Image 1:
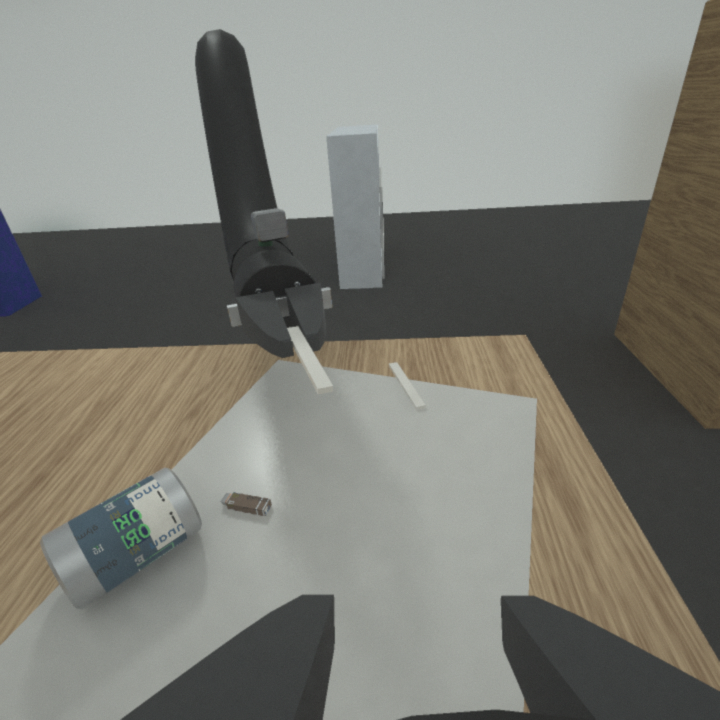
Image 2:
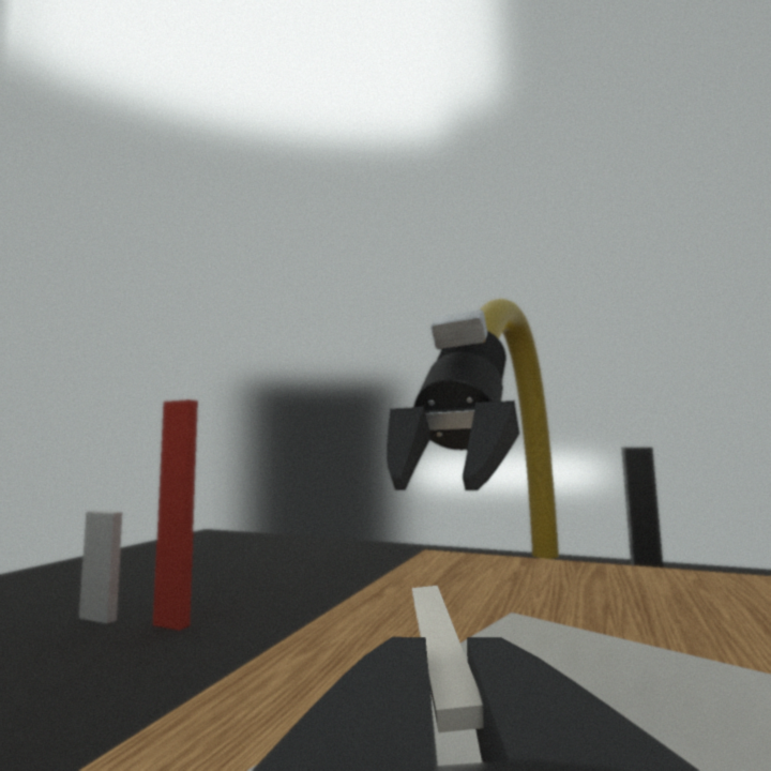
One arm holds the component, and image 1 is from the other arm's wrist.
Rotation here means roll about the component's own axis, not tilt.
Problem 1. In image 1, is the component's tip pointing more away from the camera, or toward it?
toward
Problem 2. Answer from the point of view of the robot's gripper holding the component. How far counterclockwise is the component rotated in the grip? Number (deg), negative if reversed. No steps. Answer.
4.8
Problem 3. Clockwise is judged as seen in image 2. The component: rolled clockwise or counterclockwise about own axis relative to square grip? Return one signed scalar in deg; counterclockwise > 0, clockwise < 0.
4.8
